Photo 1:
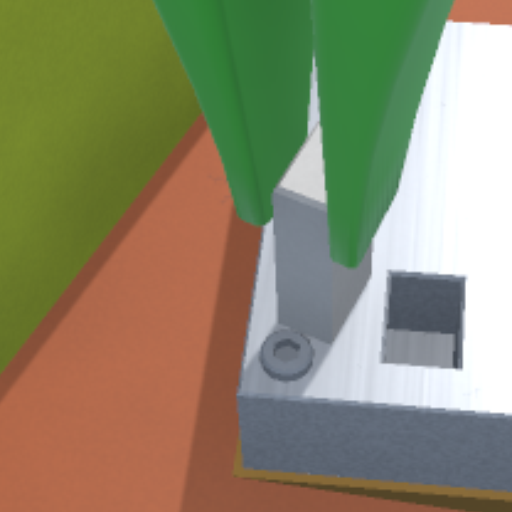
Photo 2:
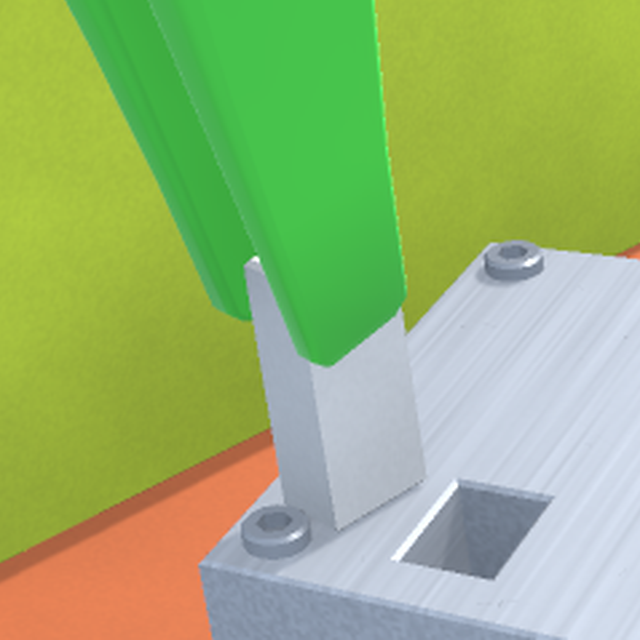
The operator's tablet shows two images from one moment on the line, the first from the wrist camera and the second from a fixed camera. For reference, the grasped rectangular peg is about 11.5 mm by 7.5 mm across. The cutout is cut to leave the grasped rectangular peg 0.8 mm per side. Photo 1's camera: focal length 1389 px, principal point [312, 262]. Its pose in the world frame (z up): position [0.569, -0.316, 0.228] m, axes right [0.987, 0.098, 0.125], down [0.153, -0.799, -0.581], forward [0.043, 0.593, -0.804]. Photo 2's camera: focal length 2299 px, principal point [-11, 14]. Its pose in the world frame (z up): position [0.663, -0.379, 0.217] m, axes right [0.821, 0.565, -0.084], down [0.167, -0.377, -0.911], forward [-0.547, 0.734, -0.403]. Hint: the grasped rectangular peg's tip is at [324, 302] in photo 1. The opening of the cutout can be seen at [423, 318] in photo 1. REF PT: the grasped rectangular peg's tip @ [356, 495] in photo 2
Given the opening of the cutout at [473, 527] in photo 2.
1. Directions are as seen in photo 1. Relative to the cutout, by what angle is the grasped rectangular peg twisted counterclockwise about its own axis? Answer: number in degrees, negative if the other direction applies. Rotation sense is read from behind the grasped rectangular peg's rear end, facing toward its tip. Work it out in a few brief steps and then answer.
Across its tip, its midline runs from [302, 293] to [347, 311]
Matched to the cutout, that would run from [299, 300] to [349, 304]
So it's rolled about 21° clockwise
So: -21

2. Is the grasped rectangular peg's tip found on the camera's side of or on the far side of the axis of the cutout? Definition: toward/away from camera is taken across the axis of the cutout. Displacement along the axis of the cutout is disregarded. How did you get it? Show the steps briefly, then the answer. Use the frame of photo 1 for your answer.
Photo 1: tip at [324, 302], cutout at [423, 318]
Photo 2: tip at [356, 495], cutout at [473, 527]
Let g be the gap along the axis, d the offset away from photo 1's camera, and s the offset to the right in photo 1
s ≈ -12.5 mm
In photo 1 it looks 0.7 mm out along the axis: 0.57 g + 0.82 d + 0.05 s = 0.7
In photo 2 it looks 4.0 mm out along the axis: 0.83 g + 0.49 d - 0.25 s = 4.0
Solving: g = 0.2 mm, d = 1.5 mm
So: far side

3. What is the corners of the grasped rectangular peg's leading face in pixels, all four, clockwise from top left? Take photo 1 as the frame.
[320, 263], [364, 281], [329, 342], [283, 323]

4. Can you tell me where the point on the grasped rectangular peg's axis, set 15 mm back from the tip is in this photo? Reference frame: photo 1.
[325, 228]

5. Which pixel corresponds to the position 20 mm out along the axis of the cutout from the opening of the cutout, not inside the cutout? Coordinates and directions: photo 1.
[434, 218]

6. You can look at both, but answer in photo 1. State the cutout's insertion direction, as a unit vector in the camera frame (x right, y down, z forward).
[0.00, 0.60, 0.80]

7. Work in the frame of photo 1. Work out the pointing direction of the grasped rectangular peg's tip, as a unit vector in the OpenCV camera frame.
[0.00, 0.60, 0.80]

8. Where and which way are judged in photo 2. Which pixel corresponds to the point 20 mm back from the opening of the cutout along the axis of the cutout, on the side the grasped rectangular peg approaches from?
[446, 336]

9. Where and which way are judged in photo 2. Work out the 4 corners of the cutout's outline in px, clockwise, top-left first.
[457, 481], [548, 498], [490, 576], [397, 557]

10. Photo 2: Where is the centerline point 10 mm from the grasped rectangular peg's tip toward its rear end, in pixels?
[341, 404]

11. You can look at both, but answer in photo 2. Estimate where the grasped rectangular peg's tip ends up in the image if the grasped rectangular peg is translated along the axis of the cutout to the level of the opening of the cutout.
[356, 497]

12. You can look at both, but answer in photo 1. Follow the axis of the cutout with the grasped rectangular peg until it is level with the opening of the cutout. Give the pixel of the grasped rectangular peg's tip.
[324, 302]

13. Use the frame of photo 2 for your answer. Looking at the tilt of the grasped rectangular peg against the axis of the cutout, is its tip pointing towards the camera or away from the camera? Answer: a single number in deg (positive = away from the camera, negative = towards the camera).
0

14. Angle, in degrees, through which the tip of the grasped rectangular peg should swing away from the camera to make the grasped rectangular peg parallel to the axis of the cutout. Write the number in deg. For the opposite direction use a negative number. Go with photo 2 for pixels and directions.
0

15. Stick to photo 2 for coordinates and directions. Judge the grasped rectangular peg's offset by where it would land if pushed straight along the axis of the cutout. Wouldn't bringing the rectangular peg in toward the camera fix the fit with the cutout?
Yes
